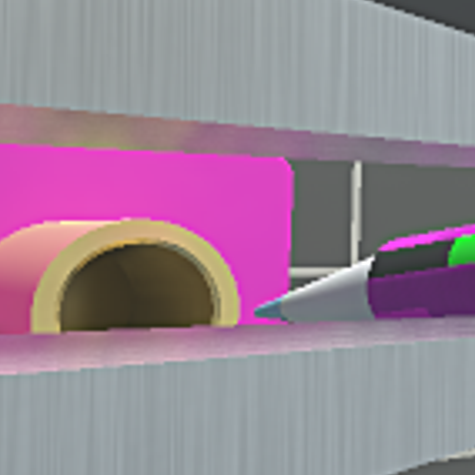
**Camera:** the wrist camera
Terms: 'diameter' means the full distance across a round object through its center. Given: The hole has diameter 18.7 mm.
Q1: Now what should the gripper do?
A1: Tilt the held marker's back end 10° toward the bottom of the picture and 12° toward the viewer, pivoting on its leading end. Shift the held marker 8.0 mm toward the viewer. Then guide it straight in.
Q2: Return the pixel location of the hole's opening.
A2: (141, 313)
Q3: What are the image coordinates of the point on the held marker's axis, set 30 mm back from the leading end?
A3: (421, 288)
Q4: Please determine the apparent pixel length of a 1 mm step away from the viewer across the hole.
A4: 8.2
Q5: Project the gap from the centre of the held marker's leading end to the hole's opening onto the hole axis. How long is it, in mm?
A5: 17.8 mm
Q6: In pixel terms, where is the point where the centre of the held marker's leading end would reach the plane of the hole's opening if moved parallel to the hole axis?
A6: (207, 306)
